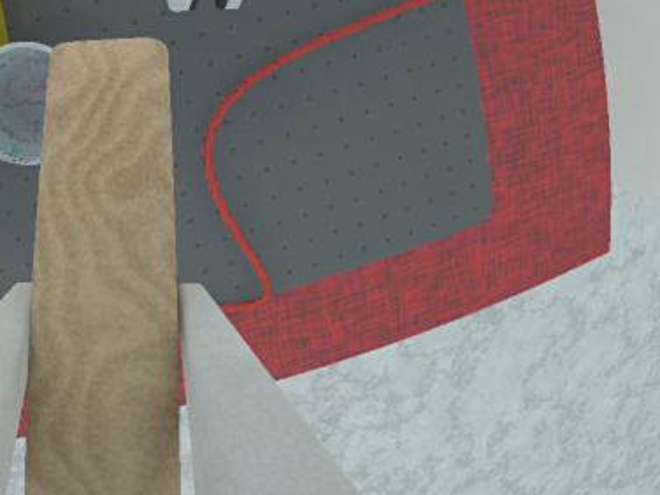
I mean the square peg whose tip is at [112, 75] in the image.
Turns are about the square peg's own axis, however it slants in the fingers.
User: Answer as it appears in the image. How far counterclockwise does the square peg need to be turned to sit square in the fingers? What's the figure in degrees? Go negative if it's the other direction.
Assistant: -5
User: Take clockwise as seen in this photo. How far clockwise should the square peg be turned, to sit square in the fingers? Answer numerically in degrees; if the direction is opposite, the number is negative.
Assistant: 5
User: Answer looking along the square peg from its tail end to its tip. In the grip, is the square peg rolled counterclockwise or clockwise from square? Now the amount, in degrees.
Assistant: 5° counterclockwise
